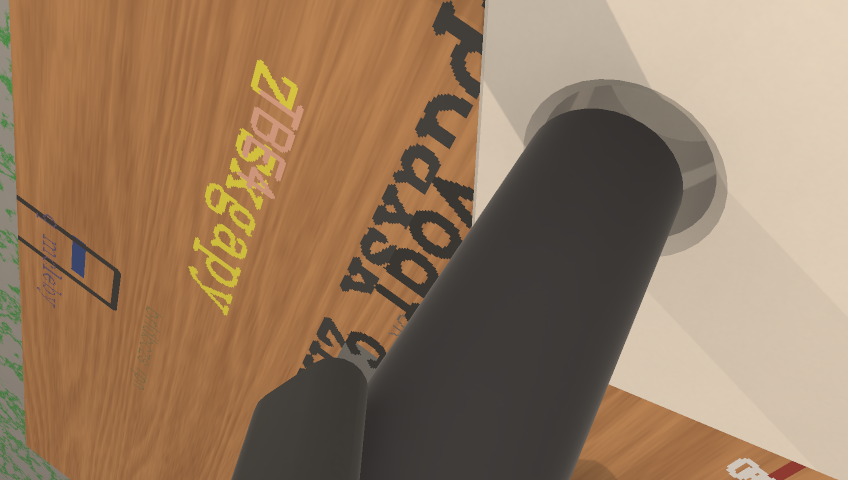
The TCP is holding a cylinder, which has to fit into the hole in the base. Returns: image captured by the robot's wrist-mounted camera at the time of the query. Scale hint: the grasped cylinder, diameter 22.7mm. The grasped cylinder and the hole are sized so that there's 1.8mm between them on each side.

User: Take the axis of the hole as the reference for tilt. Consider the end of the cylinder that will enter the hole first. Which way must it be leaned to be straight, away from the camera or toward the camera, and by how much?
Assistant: Toward the camera, 4°

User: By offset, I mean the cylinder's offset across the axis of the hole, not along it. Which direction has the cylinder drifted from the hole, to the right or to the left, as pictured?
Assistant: It has drifted to the left.

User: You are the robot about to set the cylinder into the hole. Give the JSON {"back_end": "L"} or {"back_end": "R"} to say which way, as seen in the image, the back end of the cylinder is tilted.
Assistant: {"back_end": "R"}

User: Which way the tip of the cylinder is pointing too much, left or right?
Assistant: It points too much to the left.
